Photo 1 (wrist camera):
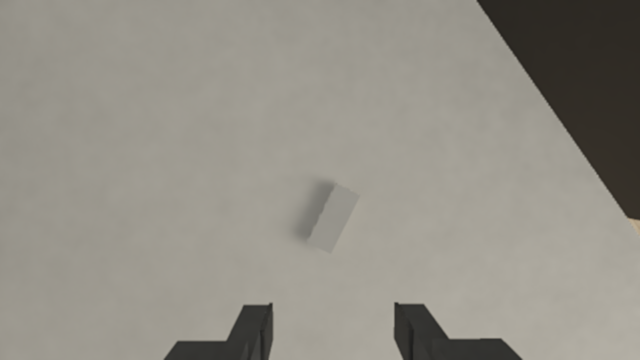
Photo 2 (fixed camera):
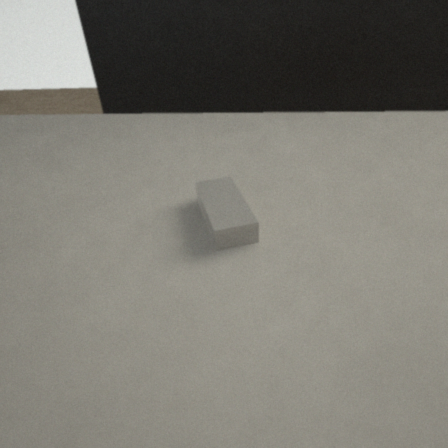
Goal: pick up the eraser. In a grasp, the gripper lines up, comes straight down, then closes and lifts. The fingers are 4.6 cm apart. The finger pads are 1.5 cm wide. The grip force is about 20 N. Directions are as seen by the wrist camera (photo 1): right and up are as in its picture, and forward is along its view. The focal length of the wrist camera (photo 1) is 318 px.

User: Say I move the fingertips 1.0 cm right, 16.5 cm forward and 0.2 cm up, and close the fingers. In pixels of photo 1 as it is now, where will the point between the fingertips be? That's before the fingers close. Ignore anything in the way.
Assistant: (336, 237)

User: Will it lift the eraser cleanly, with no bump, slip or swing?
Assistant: No

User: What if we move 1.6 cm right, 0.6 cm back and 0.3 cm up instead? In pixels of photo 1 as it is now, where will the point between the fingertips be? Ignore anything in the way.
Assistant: (378, 319)

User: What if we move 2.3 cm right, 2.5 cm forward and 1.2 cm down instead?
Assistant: (380, 322)
